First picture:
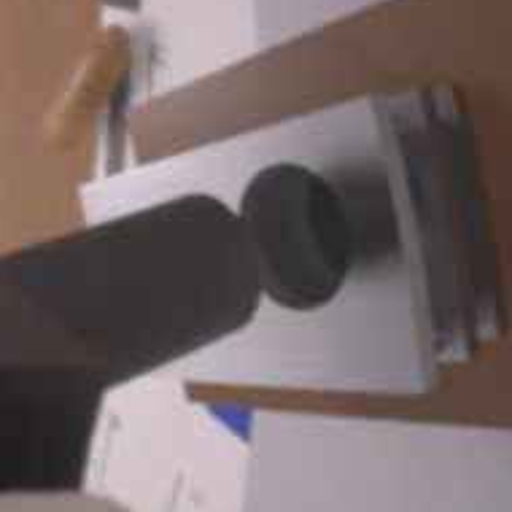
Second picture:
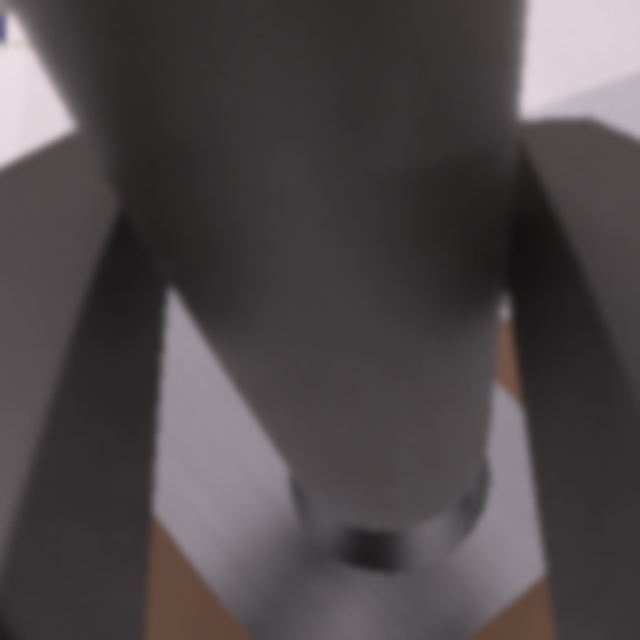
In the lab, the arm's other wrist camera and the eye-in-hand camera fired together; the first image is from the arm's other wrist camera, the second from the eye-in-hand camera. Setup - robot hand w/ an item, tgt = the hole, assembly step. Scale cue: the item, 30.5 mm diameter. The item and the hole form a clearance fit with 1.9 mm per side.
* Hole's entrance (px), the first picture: [290, 237]
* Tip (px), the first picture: [216, 260]
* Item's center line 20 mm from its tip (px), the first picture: [143, 290]
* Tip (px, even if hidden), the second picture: [387, 434]
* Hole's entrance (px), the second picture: [390, 476]
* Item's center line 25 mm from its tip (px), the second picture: [374, 386]
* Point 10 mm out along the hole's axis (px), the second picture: [392, 463]
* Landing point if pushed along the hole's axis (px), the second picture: [382, 468]
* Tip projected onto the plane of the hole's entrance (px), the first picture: [285, 239]
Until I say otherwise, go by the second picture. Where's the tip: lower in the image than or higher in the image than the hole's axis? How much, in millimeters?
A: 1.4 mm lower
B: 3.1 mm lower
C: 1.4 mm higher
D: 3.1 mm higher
C
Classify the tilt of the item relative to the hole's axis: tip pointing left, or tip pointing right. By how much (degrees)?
5 deg right
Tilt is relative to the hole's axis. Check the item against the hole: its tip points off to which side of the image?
Right
